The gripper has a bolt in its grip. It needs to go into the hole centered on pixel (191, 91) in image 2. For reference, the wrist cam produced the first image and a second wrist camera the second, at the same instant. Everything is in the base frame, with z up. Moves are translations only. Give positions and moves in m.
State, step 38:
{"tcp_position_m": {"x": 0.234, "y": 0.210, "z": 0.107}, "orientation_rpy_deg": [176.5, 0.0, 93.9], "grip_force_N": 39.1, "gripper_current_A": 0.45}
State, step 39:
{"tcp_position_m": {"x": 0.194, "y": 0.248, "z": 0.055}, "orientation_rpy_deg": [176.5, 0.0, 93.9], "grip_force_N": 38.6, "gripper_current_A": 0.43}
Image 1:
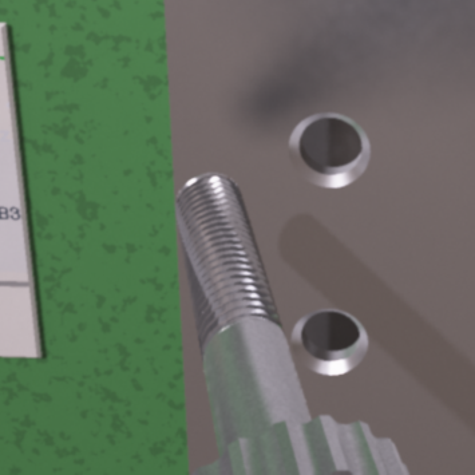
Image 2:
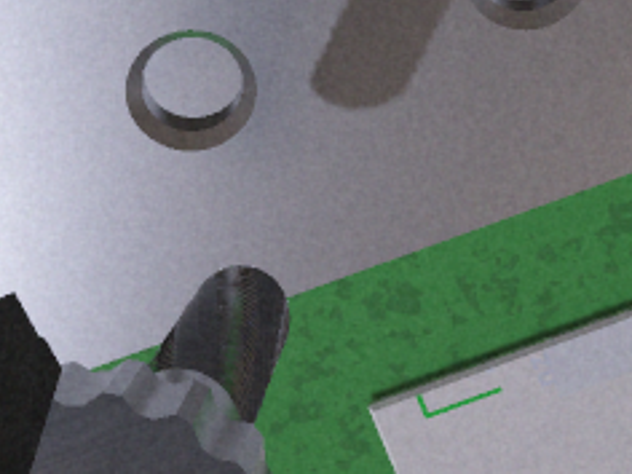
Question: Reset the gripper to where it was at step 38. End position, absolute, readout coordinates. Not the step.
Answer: {"x": 0.234, "y": 0.210, "z": 0.107}
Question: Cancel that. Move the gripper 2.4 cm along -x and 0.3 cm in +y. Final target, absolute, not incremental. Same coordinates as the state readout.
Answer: {"x": 0.170, "y": 0.251, "z": 0.055}
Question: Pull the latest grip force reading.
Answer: 38.6 N
